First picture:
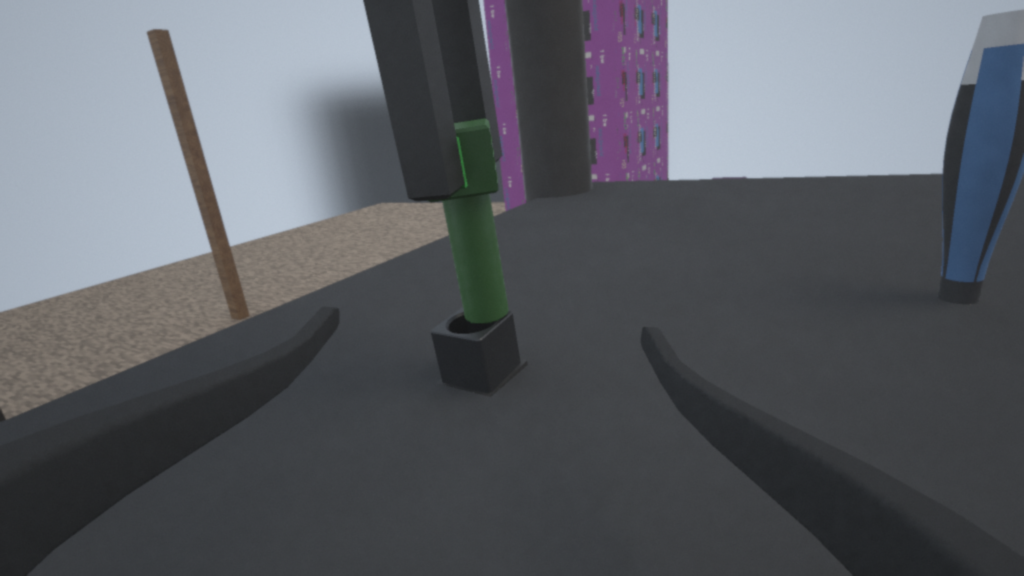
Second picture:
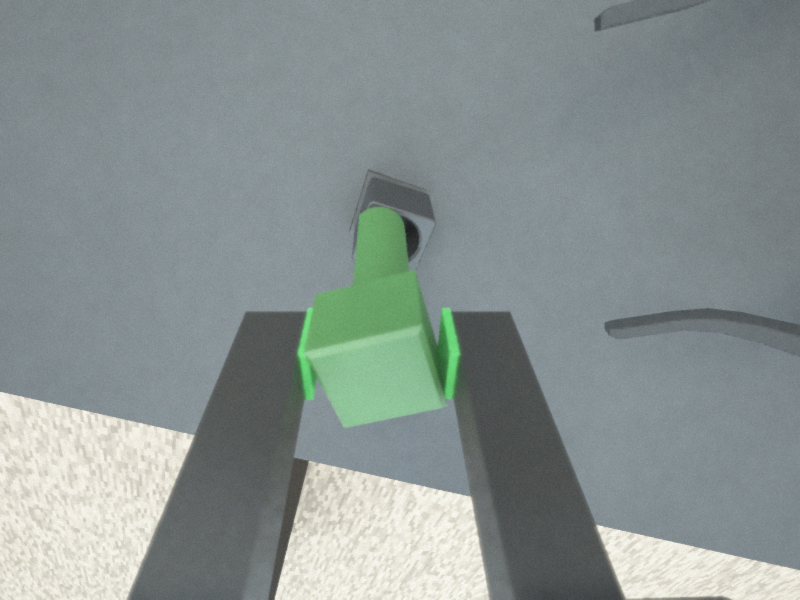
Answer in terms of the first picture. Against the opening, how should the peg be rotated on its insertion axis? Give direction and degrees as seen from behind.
Clockwise 34°
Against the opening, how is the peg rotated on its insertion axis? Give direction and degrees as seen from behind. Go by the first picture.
Anticlockwise 34°
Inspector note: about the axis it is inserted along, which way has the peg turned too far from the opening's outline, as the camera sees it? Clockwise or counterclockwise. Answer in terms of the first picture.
counterclockwise
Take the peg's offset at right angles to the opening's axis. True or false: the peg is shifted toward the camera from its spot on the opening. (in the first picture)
False
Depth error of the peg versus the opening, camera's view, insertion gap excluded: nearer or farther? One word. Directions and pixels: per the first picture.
farther
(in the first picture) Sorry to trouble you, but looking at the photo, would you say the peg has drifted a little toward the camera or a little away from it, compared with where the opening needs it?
away
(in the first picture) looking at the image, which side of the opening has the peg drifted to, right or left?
right
